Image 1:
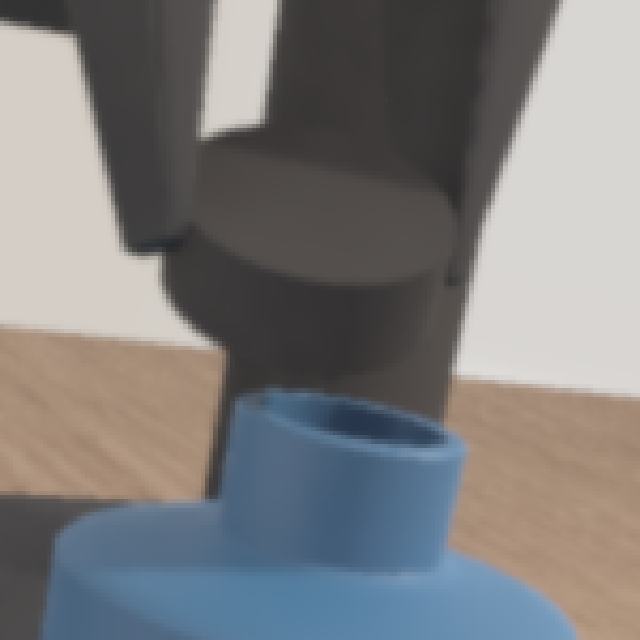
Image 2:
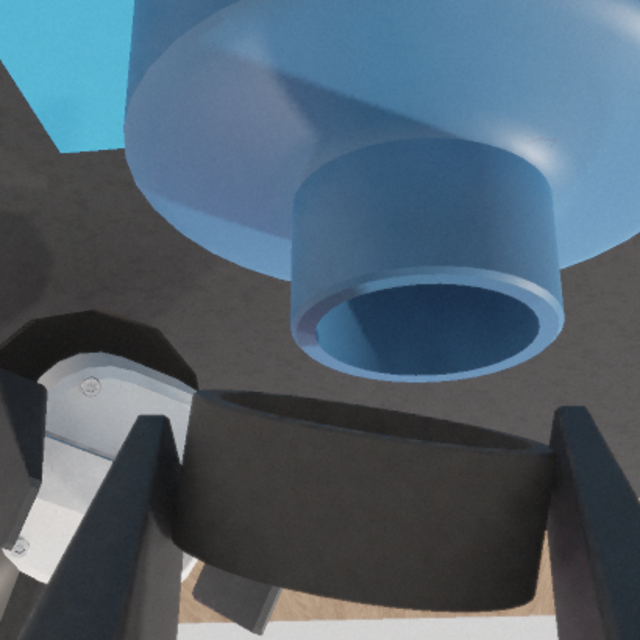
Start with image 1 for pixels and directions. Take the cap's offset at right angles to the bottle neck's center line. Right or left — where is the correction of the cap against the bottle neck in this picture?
Right
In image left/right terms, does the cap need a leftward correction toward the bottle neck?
No
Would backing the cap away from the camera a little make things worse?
Yes
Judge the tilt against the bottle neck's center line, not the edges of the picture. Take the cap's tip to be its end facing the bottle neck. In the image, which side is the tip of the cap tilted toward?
Left
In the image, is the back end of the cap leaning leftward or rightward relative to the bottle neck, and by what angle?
Rightward, 2°
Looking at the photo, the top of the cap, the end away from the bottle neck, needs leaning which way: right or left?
left
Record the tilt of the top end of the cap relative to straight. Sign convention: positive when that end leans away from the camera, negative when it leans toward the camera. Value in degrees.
-26°
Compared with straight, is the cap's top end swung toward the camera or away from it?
The top end is swung toward the camera.
